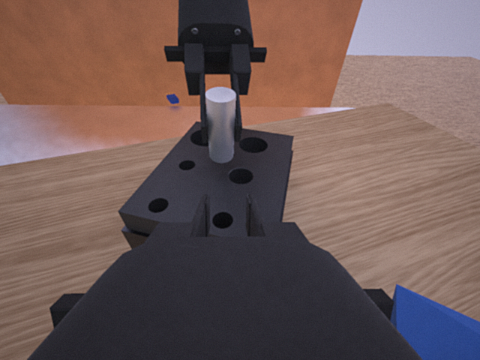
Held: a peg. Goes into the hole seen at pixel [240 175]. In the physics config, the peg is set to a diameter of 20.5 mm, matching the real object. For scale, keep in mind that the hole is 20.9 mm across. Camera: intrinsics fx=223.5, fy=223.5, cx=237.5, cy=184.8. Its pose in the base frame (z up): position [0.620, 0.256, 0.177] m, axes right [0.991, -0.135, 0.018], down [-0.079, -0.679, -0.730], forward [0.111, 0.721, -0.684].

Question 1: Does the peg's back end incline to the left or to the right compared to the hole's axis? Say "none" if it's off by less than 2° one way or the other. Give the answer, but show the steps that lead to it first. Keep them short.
Lower end at [221, 154]
50 mm back along its center line: [220, 100]
If it were straight, that would be at [219, 96]
The difference has a component of 1.9 px to the right
At about 1.44 px/mm, that's 1.9 / 1.44 = 1.3 mm
Its back end leans asin(1.3 / 50) = 1° that way, so its lower end points to the left
Answer: none
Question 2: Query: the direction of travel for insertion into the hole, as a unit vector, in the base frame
[0.00, 0.00, -1.00]
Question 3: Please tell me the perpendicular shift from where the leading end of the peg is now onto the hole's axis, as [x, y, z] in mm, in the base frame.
[15.0, -15.0, 0.0]
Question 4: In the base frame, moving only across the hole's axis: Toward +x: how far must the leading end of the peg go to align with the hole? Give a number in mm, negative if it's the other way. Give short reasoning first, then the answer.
Move to the right ≈ 16.5 mm, along [0.99, -0.11, 0.00]
Move further from the camera ≈ -13.2 mm, along [0.11, 0.99, 0.00]
x: 16.5 × 0.99 + -13.2 × 0.11 = 14.9 mm
Answer: 14.9
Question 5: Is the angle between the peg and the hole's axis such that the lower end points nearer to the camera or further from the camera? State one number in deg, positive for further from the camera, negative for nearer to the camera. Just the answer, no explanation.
7
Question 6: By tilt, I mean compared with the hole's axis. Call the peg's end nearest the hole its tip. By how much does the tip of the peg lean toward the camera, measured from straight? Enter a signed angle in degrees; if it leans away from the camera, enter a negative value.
-7°
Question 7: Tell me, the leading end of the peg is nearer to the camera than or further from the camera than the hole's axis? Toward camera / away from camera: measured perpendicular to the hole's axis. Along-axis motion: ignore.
Further
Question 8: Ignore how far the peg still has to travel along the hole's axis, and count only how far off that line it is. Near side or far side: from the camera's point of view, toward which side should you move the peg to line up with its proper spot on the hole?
Near side
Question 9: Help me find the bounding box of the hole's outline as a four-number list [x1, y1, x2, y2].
[228, 167, 253, 183]
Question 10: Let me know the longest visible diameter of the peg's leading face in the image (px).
24 px
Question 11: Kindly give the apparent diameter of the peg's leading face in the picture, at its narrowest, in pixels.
16 px
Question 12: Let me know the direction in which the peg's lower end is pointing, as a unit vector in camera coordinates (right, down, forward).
[-0.05, 0.64, 0.77]
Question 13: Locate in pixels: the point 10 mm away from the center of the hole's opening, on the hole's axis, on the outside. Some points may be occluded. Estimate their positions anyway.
[241, 166]
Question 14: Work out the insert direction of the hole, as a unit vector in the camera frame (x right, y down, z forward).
[-0.02, 0.73, 0.68]
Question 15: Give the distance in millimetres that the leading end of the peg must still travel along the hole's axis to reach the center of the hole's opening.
12.2 mm
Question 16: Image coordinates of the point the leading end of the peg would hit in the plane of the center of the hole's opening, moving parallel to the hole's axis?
[221, 165]
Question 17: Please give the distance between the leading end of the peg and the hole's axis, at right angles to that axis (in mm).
21.2 mm
